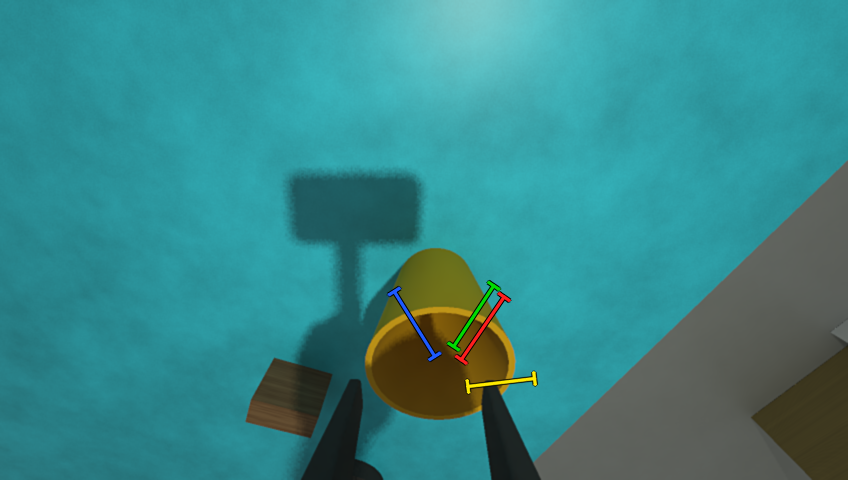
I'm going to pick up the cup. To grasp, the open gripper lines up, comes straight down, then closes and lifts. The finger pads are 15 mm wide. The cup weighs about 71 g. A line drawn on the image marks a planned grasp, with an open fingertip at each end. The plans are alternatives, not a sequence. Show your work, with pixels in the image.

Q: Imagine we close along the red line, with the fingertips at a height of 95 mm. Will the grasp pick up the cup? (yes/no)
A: Open fingertips: [461, 359] and [504, 296]
Way in: clear.
Between the pads: nothing. They close 3 mm short of it.
Answer: no

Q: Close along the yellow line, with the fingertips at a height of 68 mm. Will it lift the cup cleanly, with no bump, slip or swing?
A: Open fingertips: [467, 386] and [534, 378]
Way in: a finger hits the cup at [470, 412].
Answer: No.
